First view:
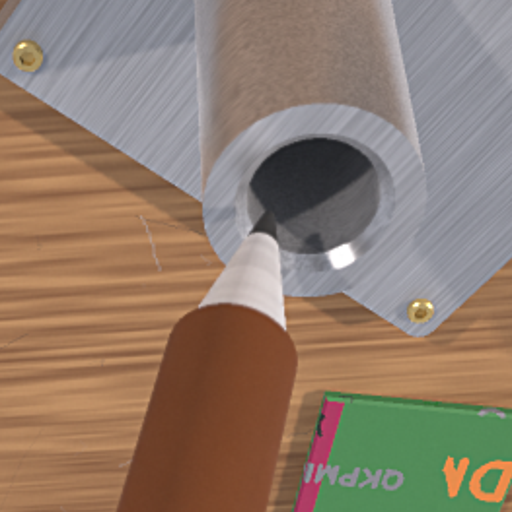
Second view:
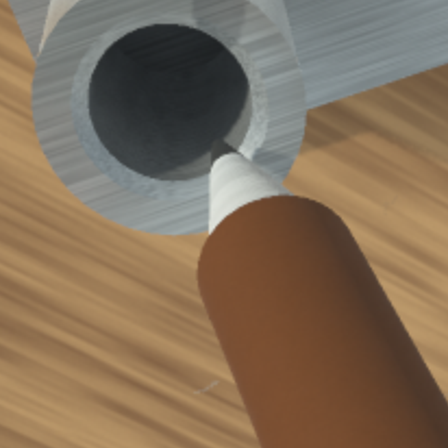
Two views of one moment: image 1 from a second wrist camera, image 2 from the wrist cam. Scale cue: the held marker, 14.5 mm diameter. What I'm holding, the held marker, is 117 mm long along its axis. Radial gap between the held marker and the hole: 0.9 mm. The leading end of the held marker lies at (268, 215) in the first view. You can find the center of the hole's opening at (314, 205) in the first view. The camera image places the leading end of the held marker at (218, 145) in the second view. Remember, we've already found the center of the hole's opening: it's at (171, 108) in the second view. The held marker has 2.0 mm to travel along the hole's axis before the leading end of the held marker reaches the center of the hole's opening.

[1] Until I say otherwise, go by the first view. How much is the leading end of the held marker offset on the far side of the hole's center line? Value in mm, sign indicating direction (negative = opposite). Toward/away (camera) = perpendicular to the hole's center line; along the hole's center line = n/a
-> -0.9

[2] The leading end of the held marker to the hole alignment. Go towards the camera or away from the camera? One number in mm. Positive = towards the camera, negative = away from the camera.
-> -0.9

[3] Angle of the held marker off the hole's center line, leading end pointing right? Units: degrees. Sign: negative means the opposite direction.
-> 11

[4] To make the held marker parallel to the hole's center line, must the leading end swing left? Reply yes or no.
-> Yes

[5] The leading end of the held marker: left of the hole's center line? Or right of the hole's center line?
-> Left
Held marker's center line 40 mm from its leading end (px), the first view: (210, 440)
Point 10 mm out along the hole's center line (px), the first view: (320, 256)
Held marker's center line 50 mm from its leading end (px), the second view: (346, 409)
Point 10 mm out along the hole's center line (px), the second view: (171, 139)
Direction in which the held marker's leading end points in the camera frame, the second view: [-0.34, -0.55, 0.76]
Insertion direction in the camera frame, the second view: [-0.19, -0.47, 0.86]
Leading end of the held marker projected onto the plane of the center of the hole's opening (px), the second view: (218, 139)
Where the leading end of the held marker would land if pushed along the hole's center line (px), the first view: (267, 205)
